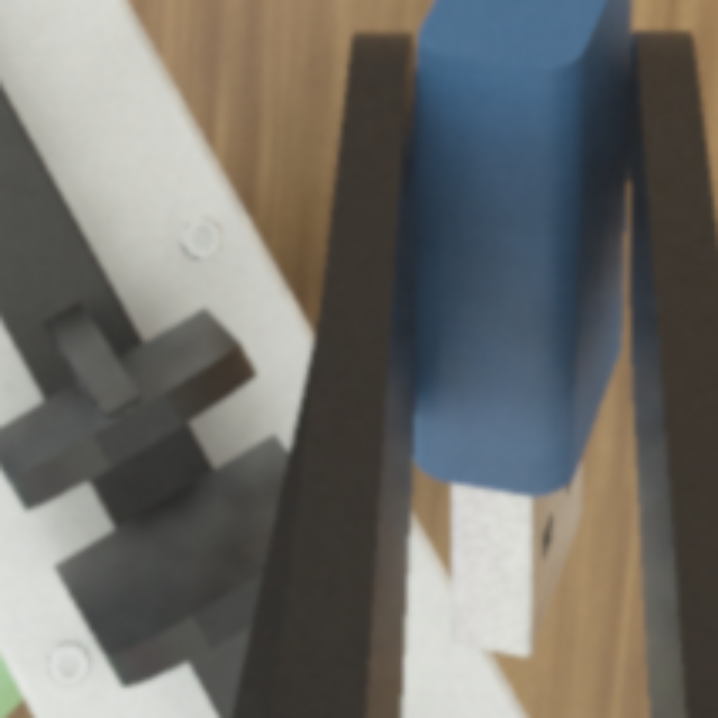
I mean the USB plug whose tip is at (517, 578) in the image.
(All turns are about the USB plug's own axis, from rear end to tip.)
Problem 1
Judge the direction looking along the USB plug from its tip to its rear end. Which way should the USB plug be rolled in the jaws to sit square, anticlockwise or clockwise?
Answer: clockwise

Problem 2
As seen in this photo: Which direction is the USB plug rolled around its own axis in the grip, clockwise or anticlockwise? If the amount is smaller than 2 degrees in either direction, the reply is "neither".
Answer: clockwise

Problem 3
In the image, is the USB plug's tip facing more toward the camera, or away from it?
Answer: away

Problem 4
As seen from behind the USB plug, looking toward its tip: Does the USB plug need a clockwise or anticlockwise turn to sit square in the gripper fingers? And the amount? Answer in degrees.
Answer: 14 degrees anticlockwise
